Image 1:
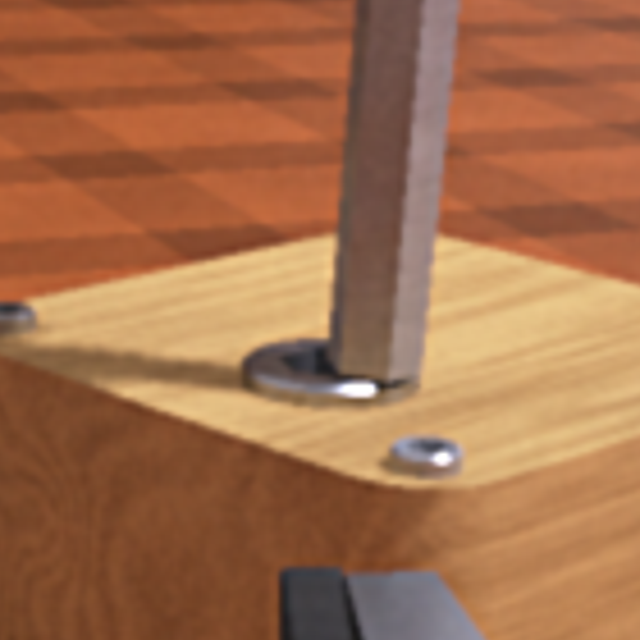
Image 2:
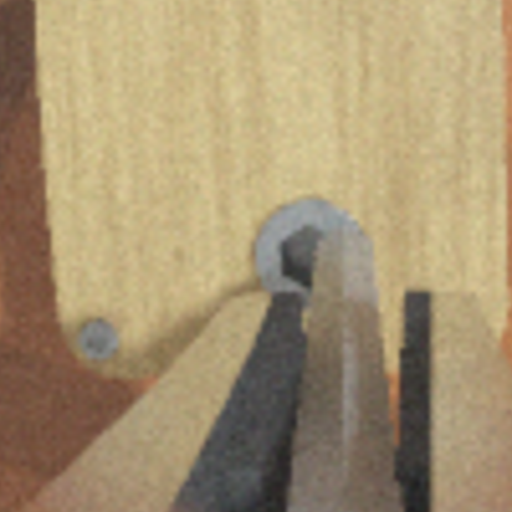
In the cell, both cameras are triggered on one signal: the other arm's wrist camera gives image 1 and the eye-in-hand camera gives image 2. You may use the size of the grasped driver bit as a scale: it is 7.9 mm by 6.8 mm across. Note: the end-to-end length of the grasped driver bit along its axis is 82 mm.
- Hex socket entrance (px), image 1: [330, 362]
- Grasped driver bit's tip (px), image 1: [373, 369]
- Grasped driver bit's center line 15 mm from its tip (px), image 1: [390, 186]
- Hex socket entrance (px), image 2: [309, 257]
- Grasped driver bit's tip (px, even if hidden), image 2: [345, 254]
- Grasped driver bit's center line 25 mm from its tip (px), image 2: [345, 307]
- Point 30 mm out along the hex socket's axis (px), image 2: [277, 317]
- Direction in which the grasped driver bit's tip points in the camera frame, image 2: [-0.14, -0.26, 0.96]
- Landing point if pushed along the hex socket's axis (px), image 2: [345, 254]
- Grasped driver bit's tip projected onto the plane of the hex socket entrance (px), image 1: [373, 374]
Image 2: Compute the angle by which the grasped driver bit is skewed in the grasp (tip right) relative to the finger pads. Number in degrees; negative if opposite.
-4
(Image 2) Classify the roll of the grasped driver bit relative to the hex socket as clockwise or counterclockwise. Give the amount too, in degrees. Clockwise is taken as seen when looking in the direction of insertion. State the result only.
1° clockwise
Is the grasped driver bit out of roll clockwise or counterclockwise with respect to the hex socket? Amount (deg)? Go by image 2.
1° clockwise
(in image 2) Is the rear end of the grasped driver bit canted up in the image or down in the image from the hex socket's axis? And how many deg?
1° down
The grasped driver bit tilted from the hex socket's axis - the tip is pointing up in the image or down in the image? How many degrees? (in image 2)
1° up
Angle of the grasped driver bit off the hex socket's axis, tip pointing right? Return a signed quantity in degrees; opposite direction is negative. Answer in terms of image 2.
-4
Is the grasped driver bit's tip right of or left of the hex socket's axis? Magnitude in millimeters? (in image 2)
4.5 mm right
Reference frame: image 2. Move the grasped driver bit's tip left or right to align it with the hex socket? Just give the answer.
Left
